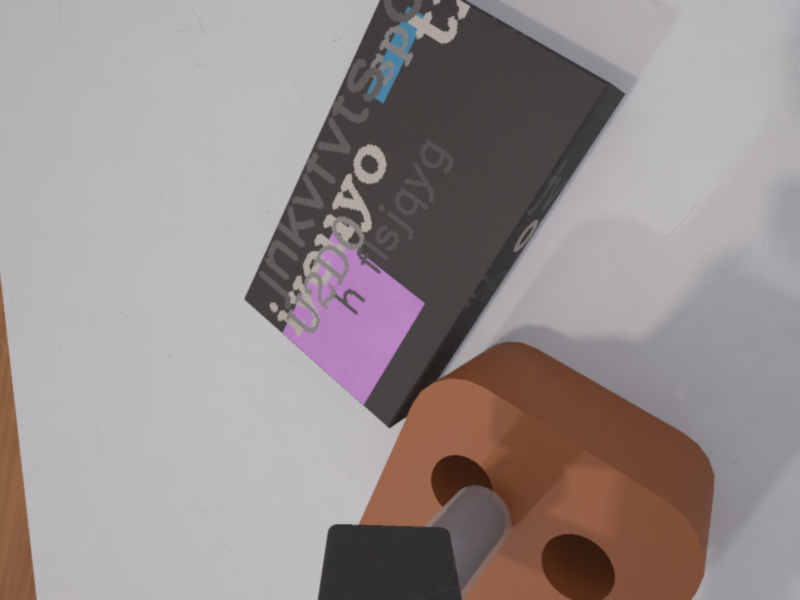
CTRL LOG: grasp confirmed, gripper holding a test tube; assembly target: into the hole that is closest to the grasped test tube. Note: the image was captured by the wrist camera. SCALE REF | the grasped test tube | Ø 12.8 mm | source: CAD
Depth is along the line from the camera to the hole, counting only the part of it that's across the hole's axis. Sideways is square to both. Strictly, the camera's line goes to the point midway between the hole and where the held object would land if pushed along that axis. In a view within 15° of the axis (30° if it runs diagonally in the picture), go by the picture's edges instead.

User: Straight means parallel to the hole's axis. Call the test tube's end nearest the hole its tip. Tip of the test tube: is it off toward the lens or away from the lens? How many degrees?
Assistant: Away from the lens, 2°
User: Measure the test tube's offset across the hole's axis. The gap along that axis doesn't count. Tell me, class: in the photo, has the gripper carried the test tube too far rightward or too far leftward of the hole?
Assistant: It has carried it too far rightward.
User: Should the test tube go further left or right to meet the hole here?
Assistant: left
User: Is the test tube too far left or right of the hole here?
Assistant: right
